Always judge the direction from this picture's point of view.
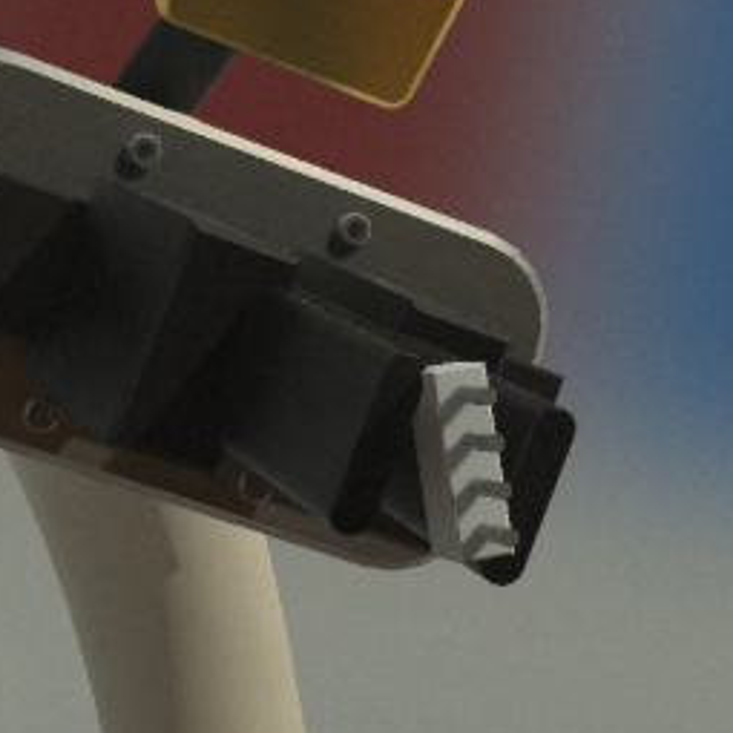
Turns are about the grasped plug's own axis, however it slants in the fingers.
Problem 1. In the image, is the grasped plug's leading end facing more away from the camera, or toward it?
Toward
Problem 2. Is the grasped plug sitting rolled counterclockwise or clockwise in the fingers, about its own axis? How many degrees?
Counterclockwise, 28°
